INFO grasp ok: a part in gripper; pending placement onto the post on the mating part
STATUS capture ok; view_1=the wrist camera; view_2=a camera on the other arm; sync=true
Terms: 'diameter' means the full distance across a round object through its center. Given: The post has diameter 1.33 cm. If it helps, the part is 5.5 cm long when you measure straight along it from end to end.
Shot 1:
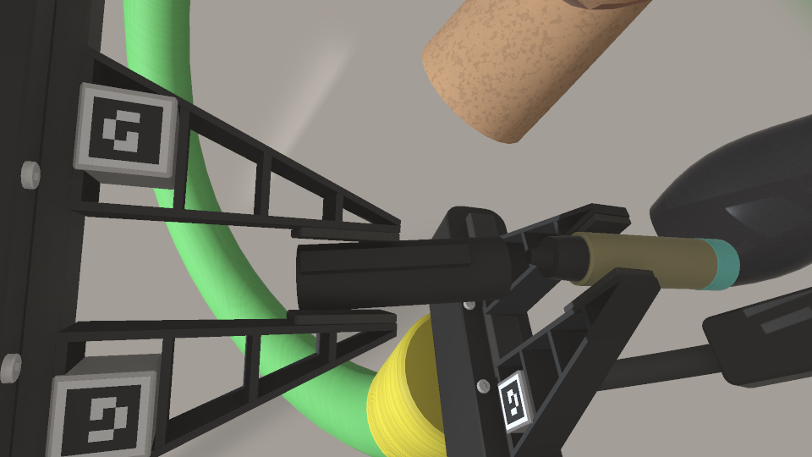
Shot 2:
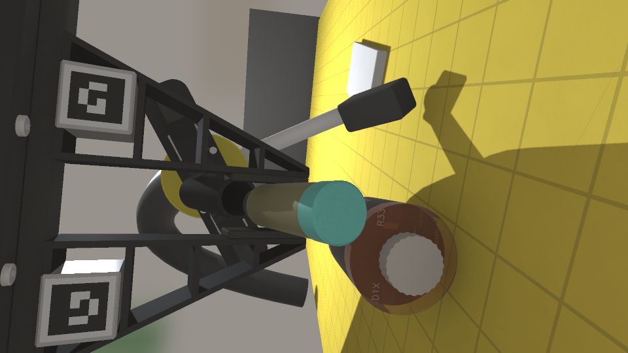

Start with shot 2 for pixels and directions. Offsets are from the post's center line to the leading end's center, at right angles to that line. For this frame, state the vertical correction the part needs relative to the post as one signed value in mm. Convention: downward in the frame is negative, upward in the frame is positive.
-2 mm
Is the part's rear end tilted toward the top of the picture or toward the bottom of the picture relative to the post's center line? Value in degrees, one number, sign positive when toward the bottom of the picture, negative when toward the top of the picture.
-1
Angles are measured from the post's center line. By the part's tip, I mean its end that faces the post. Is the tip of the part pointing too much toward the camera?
No
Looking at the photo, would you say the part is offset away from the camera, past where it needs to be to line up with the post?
No
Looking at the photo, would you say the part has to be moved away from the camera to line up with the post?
Yes
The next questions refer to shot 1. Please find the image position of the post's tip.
[528, 256]
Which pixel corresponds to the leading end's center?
[500, 267]
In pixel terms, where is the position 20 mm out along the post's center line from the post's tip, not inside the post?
[460, 253]
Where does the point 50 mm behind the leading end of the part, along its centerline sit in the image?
[320, 277]
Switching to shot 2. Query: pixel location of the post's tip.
[252, 203]
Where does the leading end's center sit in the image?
[238, 198]
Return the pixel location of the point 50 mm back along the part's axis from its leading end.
[199, 192]
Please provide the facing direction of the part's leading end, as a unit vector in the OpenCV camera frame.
[0.59, 0.01, -0.81]
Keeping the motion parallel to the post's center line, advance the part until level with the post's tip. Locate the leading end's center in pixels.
[243, 198]
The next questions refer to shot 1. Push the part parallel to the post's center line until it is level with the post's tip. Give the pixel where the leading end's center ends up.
[524, 268]
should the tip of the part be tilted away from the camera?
yes
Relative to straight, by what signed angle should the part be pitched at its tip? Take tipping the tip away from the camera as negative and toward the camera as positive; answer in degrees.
-5°
